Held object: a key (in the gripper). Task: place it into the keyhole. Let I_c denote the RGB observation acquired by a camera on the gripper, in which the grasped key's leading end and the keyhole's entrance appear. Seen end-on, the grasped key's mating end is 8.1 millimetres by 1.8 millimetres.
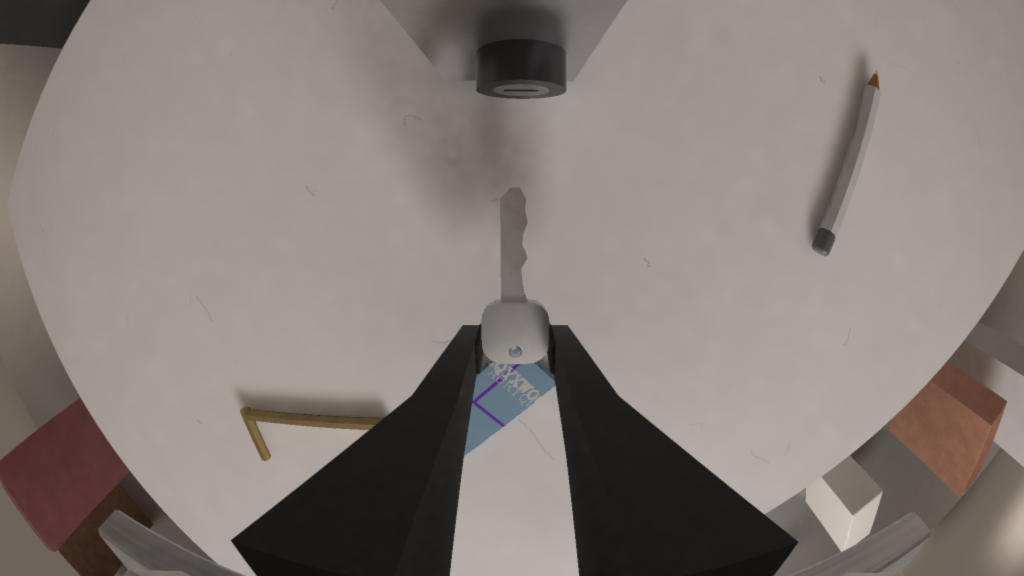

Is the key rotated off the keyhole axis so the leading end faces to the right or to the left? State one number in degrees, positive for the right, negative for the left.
0
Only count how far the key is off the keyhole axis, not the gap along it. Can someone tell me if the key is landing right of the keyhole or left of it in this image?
It's landing left of it.
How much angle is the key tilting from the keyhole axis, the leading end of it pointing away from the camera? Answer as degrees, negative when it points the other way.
0
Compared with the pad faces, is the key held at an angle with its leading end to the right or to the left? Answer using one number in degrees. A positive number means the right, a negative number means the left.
0
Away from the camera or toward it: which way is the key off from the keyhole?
away
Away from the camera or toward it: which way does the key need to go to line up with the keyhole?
toward
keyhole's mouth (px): (521, 90)
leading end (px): (515, 187)
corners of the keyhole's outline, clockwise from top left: (503, 89), (538, 89), (538, 91), (504, 91)
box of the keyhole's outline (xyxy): [503, 89, 538, 91]
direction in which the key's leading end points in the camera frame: [0.00, -0.96, -0.29]
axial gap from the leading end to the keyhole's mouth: 0.0254 m
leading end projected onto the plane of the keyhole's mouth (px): (515, 94)
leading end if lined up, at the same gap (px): (520, 188)
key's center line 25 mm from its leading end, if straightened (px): (514, 277)
